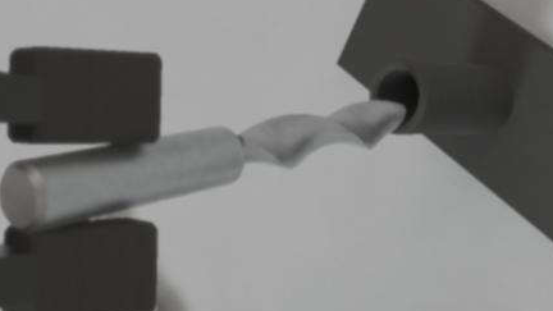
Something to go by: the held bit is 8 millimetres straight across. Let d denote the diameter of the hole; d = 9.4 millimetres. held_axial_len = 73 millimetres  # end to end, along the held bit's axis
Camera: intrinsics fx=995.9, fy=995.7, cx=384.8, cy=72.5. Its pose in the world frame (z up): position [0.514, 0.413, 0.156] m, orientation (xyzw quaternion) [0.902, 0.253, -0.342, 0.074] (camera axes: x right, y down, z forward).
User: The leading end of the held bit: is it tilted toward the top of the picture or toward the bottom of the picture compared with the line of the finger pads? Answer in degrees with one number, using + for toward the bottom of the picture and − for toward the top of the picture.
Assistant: -7

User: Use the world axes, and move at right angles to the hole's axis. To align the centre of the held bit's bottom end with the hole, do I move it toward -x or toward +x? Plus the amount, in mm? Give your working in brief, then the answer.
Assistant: Move toward the bottom of the picture ≈ -4.1 mm, along [0.51, -0.86, 0.00]
Move away from the viewer ≈ -0.2 mm, along [-0.86, -0.51, 0.00]
x: -4.1 × 0.51 + -0.2 × -0.86 = -1.9 mm
Answer: -x, 1.9 mm

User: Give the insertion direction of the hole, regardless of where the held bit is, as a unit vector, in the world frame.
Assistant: [0.00, 0.00, -1.00]

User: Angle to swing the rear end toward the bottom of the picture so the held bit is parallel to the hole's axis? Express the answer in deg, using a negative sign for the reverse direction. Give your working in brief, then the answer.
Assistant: Leading end at [389, 121]
50 mm back along its center line: [170, 166]
If it were straight, that would be at [137, 119]
The difference has a component of 45.0 px toward the bottom of the picture
At about 7.85 px/mm, that's 45.0 / 7.85 = 5.7 mm
Its rear end leans asin(5.7 / 50) = 7° that way, so its leading end points toward the top of the picture
Answer: -7

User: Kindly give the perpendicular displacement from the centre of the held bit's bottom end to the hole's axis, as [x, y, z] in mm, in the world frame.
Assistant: [-2.0, 3.6, 0.0]

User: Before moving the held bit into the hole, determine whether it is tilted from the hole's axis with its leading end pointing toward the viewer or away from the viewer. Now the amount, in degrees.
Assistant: Away, 7°

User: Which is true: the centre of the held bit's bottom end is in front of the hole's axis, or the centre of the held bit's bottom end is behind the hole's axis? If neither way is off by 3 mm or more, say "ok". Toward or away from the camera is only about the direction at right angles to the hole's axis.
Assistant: ok

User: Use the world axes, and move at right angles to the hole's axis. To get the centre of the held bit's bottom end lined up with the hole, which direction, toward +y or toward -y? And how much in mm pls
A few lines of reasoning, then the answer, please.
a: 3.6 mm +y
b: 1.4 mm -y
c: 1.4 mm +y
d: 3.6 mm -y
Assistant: Move toward the bottom of the picture ≈ -4.1 mm, along [0.51, -0.86, 0.00]
Move away from the viewer ≈ -0.2 mm, along [-0.86, -0.51, 0.00]
y: -4.1 × -0.86 + -0.2 × -0.51 = 3.6 mm
Answer: a
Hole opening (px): [396, 96]
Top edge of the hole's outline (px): [396, 68]
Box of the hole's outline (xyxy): [375, 69, 417, 124]
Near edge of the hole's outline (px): [417, 96]
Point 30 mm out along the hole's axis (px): [263, 91]
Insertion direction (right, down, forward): [0.65, 0.04, 0.76]
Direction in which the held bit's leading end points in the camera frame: [0.55, -0.07, 0.83]
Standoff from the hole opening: 1.5 mm
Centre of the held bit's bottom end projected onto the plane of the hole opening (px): [394, 121]
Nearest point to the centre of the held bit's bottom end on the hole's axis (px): [390, 96]
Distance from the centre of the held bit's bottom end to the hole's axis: 4.1 mm
